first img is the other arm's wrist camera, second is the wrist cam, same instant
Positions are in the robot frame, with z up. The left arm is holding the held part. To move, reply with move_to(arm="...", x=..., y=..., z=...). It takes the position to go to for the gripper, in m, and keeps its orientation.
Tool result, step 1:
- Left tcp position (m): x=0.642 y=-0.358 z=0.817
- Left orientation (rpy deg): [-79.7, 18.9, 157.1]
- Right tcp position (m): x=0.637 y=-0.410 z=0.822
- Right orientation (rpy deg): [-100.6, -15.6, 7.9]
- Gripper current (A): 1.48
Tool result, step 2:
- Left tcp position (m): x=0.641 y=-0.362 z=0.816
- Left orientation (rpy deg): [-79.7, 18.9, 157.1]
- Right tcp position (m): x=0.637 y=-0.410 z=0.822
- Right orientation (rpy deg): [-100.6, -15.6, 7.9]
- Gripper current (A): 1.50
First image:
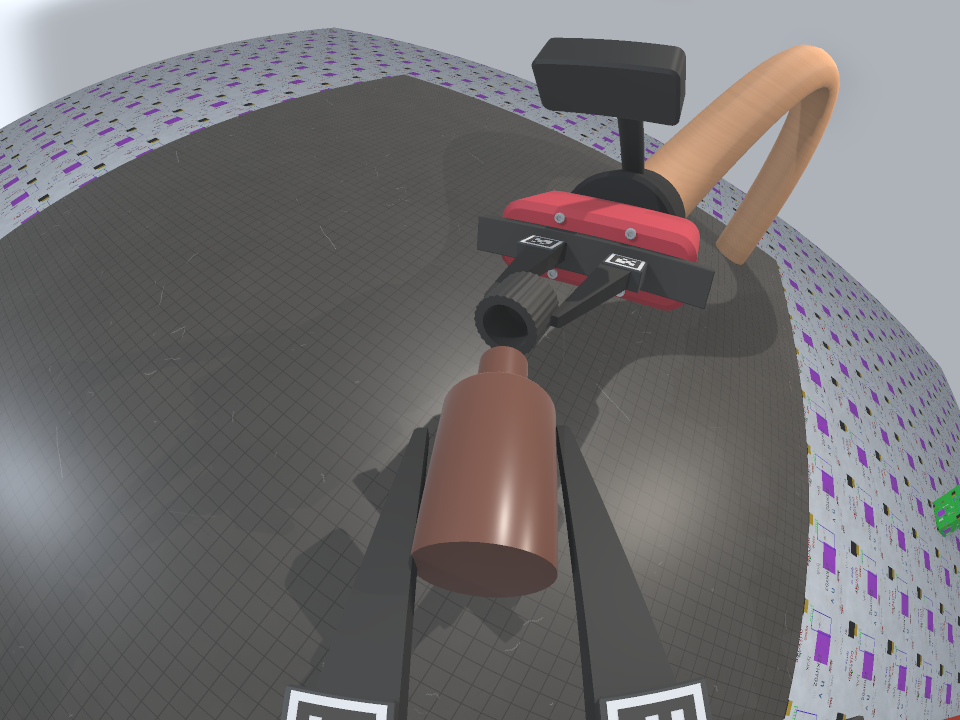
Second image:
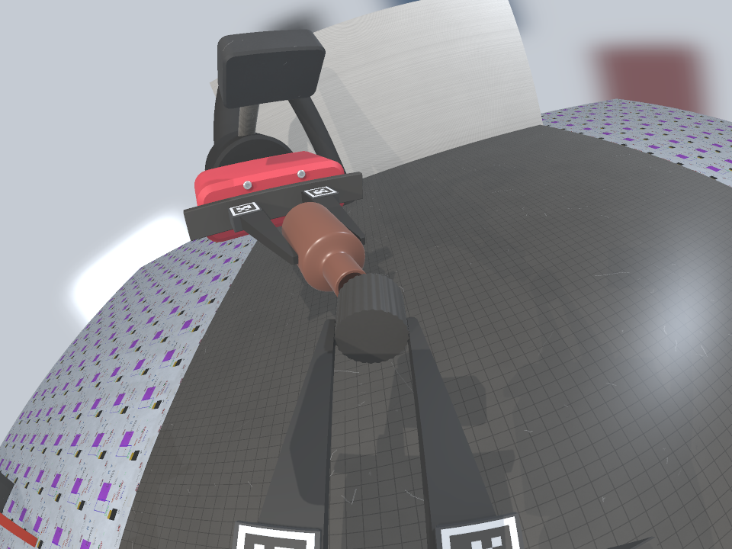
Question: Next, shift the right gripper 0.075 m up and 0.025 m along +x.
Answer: move_to(arm="right", x=0.662, y=-0.410, z=0.897)
